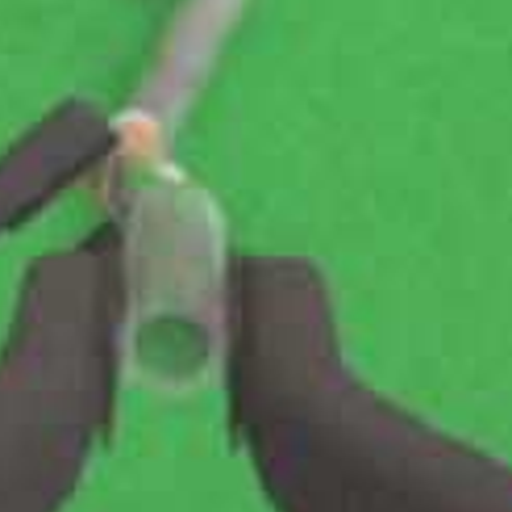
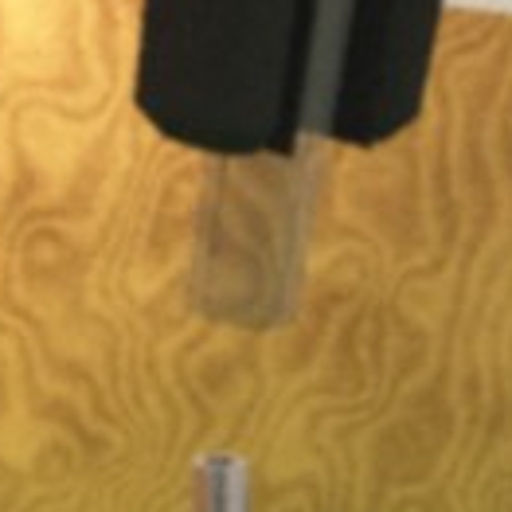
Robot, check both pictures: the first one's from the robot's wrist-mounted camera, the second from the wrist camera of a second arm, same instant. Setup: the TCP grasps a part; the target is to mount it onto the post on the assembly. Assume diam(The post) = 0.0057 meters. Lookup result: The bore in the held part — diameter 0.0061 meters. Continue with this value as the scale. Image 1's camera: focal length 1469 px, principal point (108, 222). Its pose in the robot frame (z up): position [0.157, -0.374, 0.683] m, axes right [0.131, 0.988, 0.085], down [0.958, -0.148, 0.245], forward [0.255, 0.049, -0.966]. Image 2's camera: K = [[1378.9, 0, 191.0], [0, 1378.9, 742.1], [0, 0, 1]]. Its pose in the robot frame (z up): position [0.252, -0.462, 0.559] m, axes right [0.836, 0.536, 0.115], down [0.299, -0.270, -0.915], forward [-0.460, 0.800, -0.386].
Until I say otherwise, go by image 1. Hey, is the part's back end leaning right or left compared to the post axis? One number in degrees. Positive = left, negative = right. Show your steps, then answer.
Leading end at (174, 225)
20 mm back along its center line: (172, 317)
If it were straight, that would be at (182, 269)
The difference has a component of 9.4 px left
At about 12.16 px/mm, that's 9.4 / 12.16 = 0.8 mm
Its back end leans asin(0.8 / 20) = 2° that way, so its leading end points right
So: +2

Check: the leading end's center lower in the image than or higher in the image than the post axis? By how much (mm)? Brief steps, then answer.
Leading end at (174, 225), post at (135, 213)
Gap along the axis ≈ 11.3 mm
Pushed straight on, it lands at (171, 205)
Its miss has a component of 8.5 px toward the top of the picture
Scale that way ≈ 9.65 px/mm
Offset = 8.5 / 9.65 = 0.9 mm
So: 0.9 mm higher

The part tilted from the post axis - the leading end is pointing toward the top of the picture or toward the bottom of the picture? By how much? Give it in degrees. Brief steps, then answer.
Leading end at (174, 225)
20 mm back along its center line: (172, 317)
If it were straight, that would be at (182, 269)
The difference has a component of 49.2 px toward the bottom of the picture
At about 11.95 px/mm, that's 49.2 / 11.95 = 4.1 mm
Its back end leans asin(4.1 / 20) = 12° that way, so its leading end points toward the top of the picture
So: 12° up

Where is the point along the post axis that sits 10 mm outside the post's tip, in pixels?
(135, 231)

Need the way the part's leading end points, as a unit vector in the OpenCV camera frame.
[0.05, -0.38, 0.92]

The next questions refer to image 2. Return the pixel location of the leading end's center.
(241, 312)

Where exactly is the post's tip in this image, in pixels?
(219, 461)

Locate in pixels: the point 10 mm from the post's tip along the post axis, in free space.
(220, 335)

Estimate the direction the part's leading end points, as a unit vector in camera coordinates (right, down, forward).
[-0.13, 0.82, 0.55]

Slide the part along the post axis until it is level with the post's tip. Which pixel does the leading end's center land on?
(239, 451)

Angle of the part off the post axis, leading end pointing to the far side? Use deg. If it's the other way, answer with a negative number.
+9

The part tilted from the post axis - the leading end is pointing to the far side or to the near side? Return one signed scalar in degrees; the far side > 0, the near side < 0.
+9

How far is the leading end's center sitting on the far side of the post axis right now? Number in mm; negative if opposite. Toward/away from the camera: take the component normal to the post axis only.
+3.4

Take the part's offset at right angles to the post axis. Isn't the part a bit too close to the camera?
No
